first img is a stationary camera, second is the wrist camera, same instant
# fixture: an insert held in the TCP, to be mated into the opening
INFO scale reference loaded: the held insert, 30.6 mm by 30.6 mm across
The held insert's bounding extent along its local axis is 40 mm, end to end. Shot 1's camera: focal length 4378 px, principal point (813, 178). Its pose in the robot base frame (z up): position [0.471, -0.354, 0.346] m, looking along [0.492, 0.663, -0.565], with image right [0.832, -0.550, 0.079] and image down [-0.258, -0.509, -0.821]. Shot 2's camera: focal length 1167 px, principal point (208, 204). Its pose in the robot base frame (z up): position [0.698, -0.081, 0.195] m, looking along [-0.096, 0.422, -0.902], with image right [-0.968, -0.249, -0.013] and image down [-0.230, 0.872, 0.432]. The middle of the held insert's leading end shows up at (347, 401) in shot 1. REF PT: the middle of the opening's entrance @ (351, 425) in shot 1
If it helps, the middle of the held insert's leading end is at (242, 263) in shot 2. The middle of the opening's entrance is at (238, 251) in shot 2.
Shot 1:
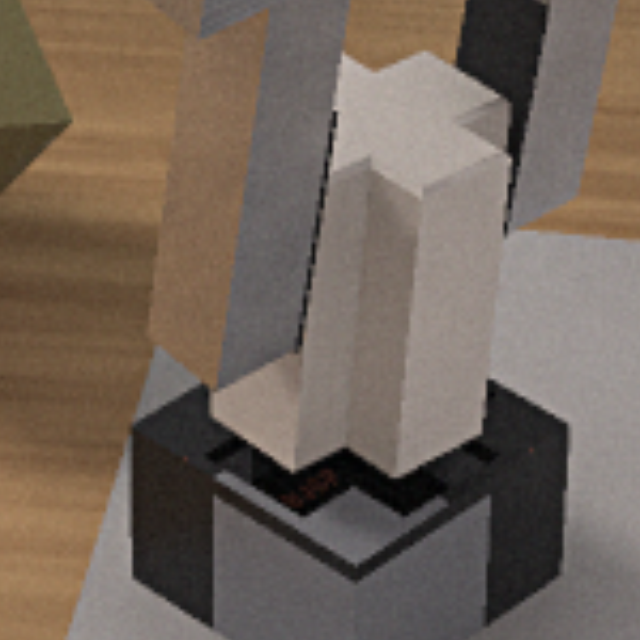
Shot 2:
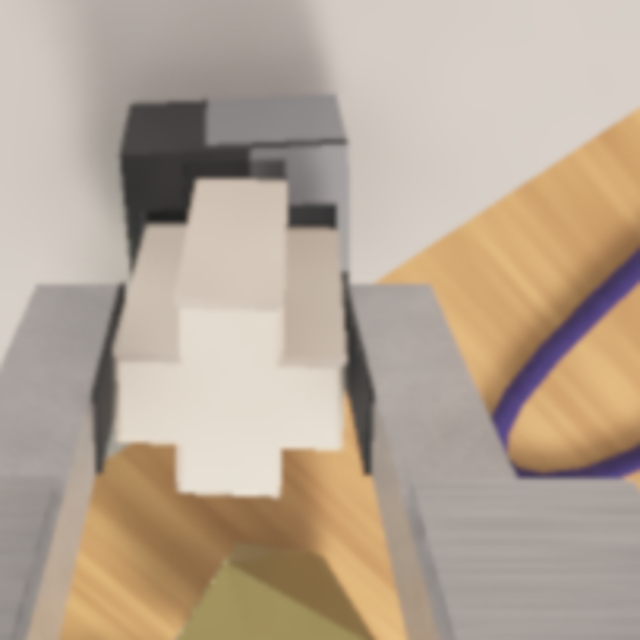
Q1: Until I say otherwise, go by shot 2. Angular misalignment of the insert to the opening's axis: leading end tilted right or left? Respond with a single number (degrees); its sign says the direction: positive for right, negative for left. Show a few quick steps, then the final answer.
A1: Leading end at (242, 263)
30 mm back along its center line: (232, 362)
If it were straight, that would be at (244, 365)
The difference has a component of 12.5 px left
At about 7.12 px/mm, that's 12.5 / 7.12 = 1.8 mm
Its back end leans asin(1.8 / 30) = 3° that way, so its leading end points right
Final answer: 3

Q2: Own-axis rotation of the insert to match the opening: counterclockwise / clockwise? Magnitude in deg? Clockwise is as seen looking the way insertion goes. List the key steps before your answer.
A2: Across its leading end, its midline runs from (154, 261) to (330, 266)
Matched to the opening, that would run from (154, 265) to (330, 262)
So it's rolled about 3° clockwise
Final answer: Counterclockwise, 3°

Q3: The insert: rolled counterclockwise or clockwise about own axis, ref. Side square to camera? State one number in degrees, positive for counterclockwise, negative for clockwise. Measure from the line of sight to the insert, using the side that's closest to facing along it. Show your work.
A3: Across its leading end, its midline runs from (154, 261) to (330, 266)
Square to the camera, that would run from (154, 254) to (329, 272)
So it's rolled about 5° counterclockwise
Final answer: 5

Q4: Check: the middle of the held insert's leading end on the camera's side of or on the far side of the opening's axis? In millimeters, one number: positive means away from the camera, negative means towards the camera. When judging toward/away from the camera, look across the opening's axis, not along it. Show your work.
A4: Shot 2: leading end at (242, 263), opening at (238, 251)
Shot 1: leading end at (347, 401), opening at (351, 425)
Let g be the gap along the axis, d the offset away from shot 2's camera, and s the offset to the right in shot 2
s ≈ 0.5 mm
In shot 2 it looks 2.0 mm out along the axis: 0.47 g + 0.88 d = 2.0
In shot 1 it looks 2.8 mm out along the axis: 0.79 g + 0.43 d - 0.44 s = 2.8
Solving: g = 3.6 mm, d = 0.3 mm
Final answer: 0.3
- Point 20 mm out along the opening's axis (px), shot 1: (354, 289)
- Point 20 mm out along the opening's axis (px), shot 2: (239, 313)
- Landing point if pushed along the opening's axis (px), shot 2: (241, 253)
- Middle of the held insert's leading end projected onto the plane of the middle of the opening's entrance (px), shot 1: (346, 425)
